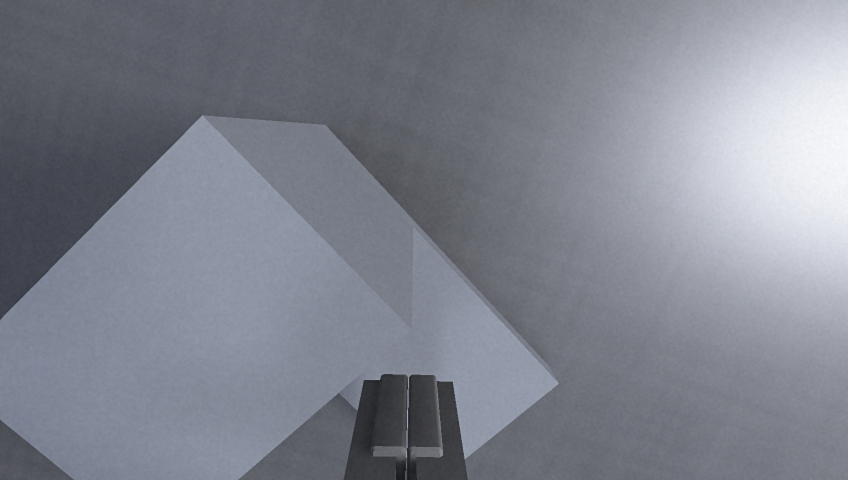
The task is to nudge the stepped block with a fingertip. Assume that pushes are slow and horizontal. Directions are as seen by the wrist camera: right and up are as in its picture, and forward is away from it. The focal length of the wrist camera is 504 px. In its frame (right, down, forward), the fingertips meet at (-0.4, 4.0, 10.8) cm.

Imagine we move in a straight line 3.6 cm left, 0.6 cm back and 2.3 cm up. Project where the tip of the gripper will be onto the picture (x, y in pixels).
(231, 321)

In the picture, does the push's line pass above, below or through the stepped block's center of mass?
Below it

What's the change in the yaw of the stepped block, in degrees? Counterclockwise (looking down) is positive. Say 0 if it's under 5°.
-35
